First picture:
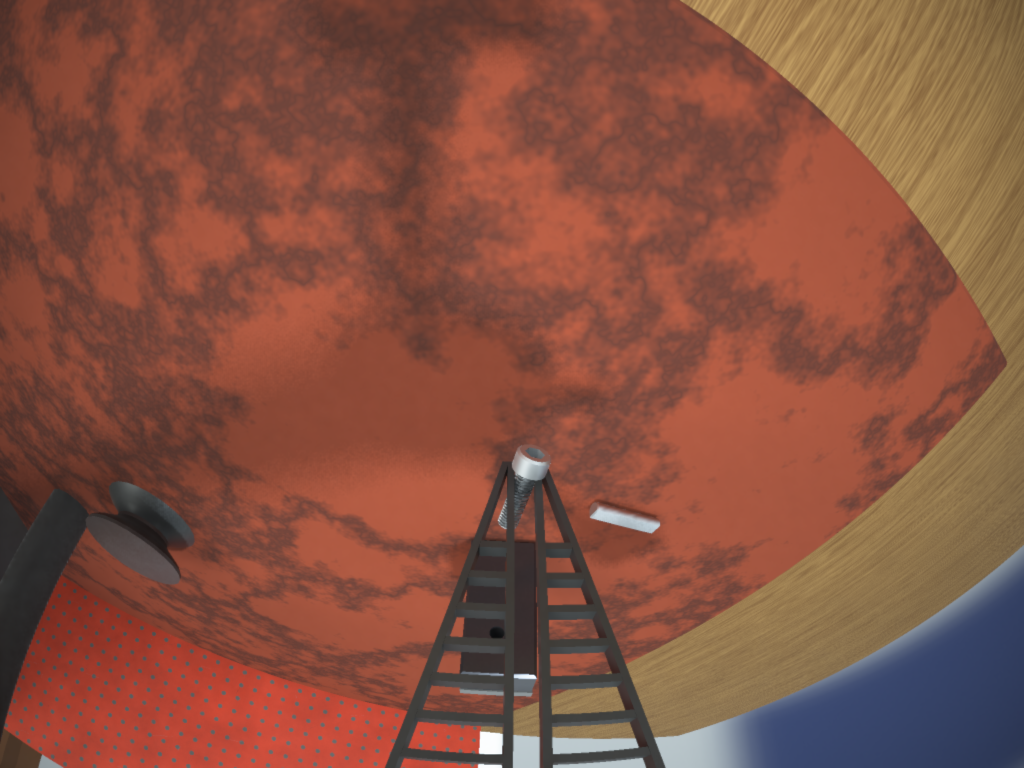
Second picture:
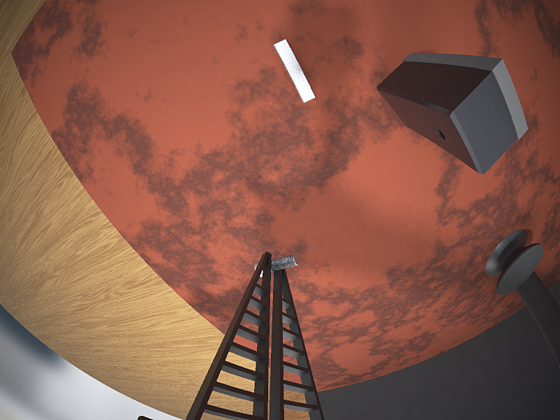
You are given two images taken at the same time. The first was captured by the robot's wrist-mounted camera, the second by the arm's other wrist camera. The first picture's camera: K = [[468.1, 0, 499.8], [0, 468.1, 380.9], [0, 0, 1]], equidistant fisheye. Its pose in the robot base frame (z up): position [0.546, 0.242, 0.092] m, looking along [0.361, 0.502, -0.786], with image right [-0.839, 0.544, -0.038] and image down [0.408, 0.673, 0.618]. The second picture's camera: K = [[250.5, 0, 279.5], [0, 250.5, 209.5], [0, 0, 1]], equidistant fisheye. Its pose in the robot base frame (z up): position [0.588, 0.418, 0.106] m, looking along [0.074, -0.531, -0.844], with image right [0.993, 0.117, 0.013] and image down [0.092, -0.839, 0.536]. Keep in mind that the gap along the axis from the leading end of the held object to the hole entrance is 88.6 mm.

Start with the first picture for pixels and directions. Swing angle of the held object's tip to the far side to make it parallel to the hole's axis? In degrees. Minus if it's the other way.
17
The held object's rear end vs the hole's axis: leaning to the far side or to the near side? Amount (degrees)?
Far side, 17°
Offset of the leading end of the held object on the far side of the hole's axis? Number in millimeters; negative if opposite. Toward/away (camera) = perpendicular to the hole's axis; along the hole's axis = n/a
-0.7
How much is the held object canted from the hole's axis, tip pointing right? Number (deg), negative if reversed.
-13
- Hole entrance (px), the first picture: [496, 632]
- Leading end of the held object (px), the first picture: [507, 523]
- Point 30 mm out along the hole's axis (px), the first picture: [499, 605]
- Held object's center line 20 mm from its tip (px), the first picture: [529, 466]
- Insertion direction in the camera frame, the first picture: [-0.04, 0.78, 0.62]
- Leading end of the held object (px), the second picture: [296, 259]
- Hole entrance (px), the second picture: [440, 133]
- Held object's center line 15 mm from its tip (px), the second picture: [272, 265]
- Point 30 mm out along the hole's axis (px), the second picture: [391, 179]
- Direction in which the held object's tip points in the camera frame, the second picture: [0.80, -0.32, -0.50]
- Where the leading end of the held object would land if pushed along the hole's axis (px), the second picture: [441, 134]
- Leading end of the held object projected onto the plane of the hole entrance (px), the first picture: [496, 634]
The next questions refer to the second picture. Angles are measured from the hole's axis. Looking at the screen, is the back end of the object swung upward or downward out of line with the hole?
upward
